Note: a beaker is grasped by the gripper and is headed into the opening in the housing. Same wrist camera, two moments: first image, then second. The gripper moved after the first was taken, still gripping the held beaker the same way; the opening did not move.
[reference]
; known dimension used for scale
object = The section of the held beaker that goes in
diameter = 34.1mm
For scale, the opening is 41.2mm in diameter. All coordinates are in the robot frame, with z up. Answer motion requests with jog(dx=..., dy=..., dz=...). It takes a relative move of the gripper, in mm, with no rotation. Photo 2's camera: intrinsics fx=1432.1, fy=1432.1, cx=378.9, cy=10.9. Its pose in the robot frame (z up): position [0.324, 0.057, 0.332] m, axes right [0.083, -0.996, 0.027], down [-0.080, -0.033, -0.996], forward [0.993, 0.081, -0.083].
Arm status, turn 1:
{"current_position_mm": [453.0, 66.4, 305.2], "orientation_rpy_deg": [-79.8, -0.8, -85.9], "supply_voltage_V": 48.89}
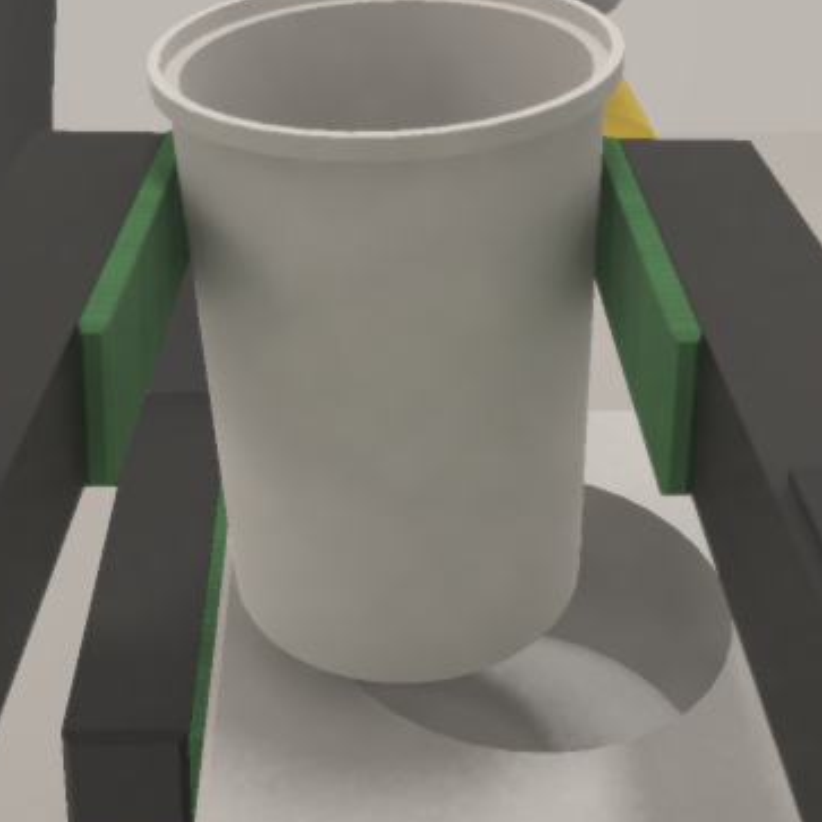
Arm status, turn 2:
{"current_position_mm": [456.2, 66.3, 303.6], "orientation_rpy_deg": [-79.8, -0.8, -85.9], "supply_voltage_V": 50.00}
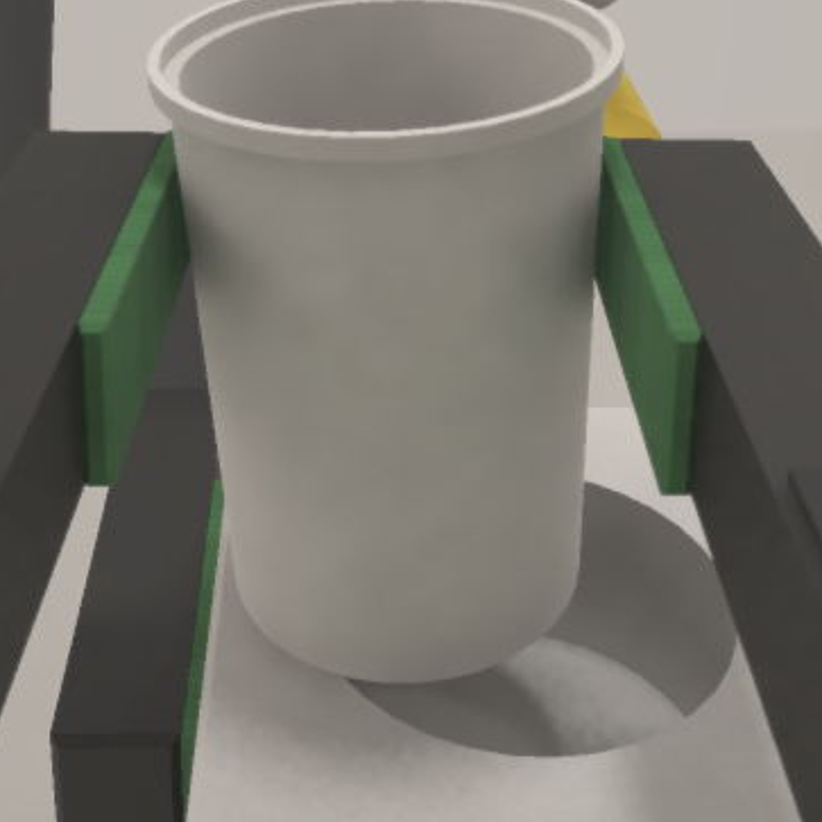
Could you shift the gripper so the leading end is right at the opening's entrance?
jog(dx=-2.1, dy=-11.4, dz=-2.3)

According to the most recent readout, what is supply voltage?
50.00 V

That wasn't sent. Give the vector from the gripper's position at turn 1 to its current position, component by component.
[3.2, -0.1, -1.6]
